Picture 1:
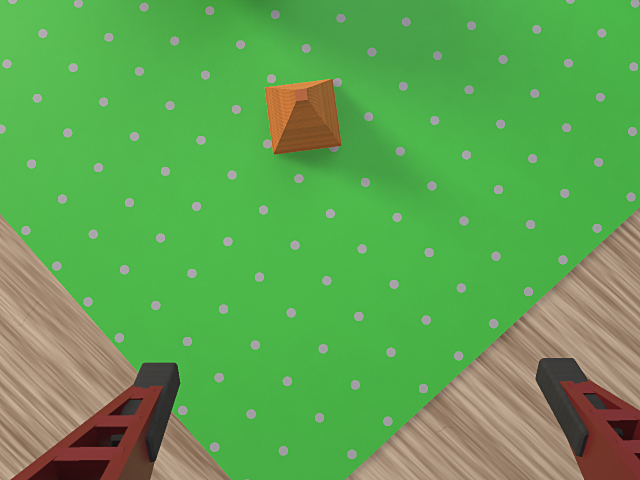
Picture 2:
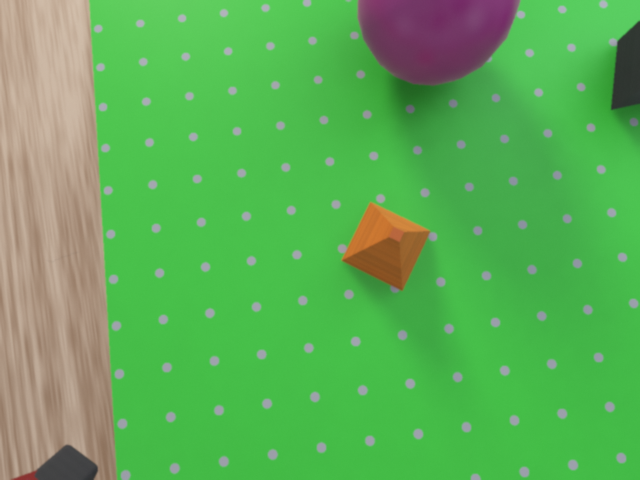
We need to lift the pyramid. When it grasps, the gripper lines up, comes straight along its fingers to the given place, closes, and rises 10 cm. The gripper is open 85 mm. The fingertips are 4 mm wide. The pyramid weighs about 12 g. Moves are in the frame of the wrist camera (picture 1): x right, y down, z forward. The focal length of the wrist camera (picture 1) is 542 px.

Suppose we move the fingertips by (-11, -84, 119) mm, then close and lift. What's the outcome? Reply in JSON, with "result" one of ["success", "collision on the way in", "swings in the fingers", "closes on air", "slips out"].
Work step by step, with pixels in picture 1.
Open fingertips: (223, 124) and (409, 123)
Their height above the table: 6 mm
Way in: clear.
The fingers overlap it by 12 mm from their tips.
Width at the pads: 27 mm
Once gripped, the pads press on it about 25° from head-on.
Weight: about 12 g
Center of mass: (302, 110)
The pads can hold that.
Answer: {"result": "success"}

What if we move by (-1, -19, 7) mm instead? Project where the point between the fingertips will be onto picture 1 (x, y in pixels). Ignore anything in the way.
(351, 289)

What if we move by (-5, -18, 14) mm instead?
(334, 291)

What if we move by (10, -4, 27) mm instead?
(388, 334)

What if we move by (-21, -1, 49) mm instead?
(284, 332)

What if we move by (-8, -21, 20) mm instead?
(325, 275)

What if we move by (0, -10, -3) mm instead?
(359, 329)

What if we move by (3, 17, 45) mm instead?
(358, 389)
